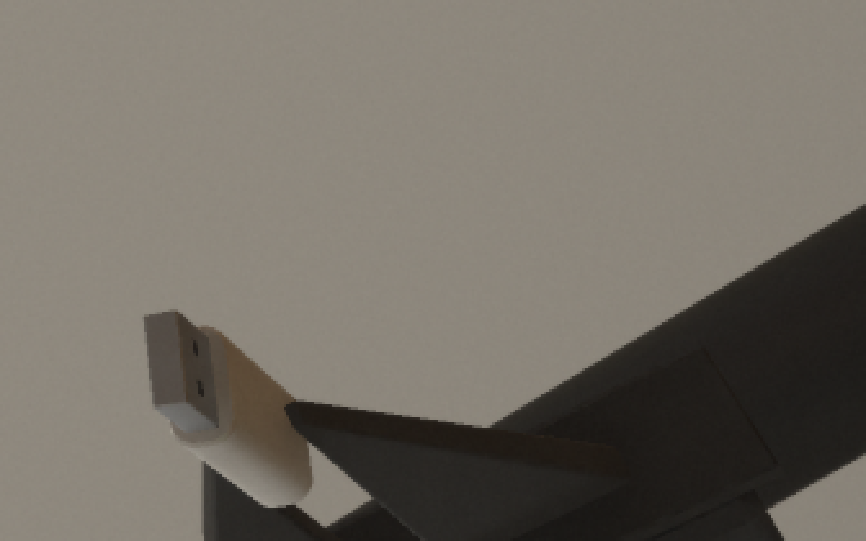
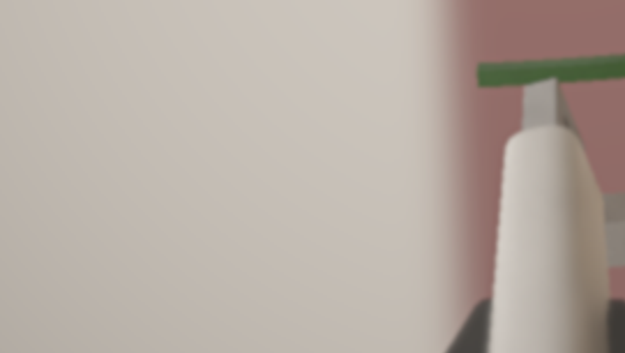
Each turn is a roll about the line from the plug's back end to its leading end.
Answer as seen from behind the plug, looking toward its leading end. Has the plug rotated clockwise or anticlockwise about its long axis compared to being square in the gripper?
anticlockwise
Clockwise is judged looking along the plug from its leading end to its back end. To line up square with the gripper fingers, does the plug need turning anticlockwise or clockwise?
anticlockwise
